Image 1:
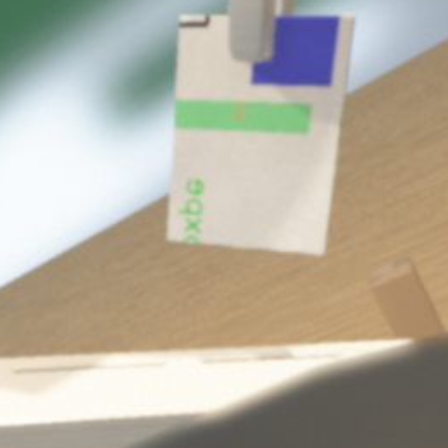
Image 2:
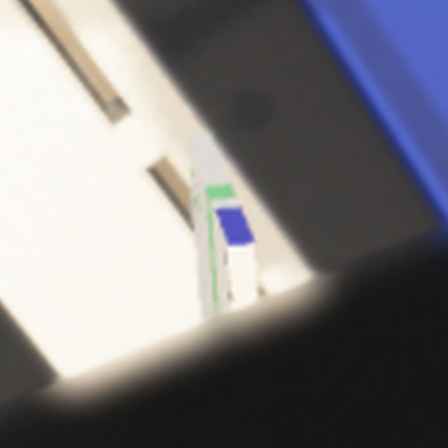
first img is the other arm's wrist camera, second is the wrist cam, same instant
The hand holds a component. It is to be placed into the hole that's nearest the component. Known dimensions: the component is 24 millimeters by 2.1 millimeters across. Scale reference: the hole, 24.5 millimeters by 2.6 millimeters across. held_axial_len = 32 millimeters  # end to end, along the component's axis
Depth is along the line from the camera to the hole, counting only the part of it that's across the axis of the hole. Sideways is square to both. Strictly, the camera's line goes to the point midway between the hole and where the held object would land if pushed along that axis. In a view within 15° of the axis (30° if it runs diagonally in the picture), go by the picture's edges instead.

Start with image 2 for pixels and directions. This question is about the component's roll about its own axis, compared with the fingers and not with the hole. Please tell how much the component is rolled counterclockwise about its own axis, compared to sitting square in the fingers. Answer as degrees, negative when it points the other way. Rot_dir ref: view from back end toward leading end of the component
+8
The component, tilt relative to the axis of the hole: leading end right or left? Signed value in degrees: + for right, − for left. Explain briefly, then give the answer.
Leading end at (206, 257)
10 mm back along its center line: (218, 294)
If it were straight, that would be at (219, 290)
The difference has a component of 2.4 px left
At about 11.51 px/mm, that's 2.4 / 11.51 = 0.2 mm
Its back end leans asin(0.2 / 10) = 1° that way, so its leading end points right
=> +1
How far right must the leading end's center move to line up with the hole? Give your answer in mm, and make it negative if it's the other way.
+1.7
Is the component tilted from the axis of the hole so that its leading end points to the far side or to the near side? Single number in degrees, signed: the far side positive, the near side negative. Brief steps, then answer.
Leading end at (206, 257)
10 mm back along its center line: (218, 294)
If it were straight, that would be at (219, 290)
The difference has a component of 2.8 px to the far side
At about 10.84 px/mm, that's 2.8 / 10.84 = 0.3 mm
Its back end leans asin(0.3 / 10) = 2° that way, so its leading end points to the near side
=> -2
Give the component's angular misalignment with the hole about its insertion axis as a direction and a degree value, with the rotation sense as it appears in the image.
clockwise 31 deg
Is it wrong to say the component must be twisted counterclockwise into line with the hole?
No
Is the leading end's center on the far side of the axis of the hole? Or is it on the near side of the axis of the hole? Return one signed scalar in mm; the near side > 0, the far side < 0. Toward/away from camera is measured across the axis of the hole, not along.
+6.3
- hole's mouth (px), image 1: (274, 356)
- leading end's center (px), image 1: (243, 247)
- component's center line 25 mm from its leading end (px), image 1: (260, 71)
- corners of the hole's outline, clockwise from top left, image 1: (199, 357), (340, 351), (347, 355), (204, 362)
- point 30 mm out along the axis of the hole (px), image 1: (290, 165)
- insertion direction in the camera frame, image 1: [-0.01, 0.94, 0.33]
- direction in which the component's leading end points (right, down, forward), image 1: [-0.03, 0.94, 0.35]
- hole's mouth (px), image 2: (223, 254)
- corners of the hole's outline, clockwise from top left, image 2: (145, 170), (165, 156), (299, 335), (279, 349)
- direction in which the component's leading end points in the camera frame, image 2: [-0.01, -0.31, 0.95]
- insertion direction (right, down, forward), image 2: [-0.02, -0.28, 0.96]
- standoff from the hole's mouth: 18.0 mm
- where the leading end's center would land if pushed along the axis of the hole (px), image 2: (187, 206)
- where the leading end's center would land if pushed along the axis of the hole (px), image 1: (236, 358)
